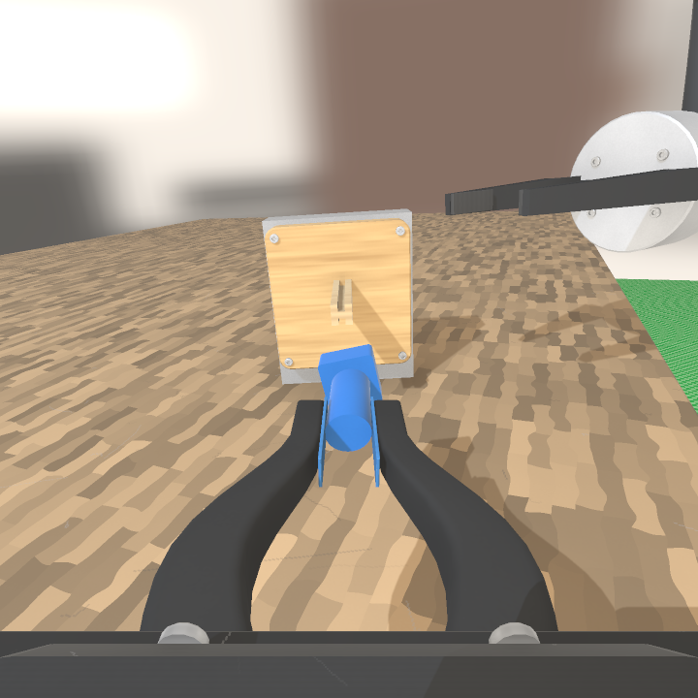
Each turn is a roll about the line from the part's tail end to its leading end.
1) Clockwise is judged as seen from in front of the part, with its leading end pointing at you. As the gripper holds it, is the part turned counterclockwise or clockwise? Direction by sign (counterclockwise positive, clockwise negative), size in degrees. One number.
-13
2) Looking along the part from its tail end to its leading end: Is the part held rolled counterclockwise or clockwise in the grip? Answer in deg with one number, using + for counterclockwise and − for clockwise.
13
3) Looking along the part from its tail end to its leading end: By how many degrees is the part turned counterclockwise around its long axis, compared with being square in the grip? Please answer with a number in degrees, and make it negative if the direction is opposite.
13
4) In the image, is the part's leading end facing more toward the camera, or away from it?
Away
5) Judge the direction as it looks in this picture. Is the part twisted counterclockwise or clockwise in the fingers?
Counterclockwise
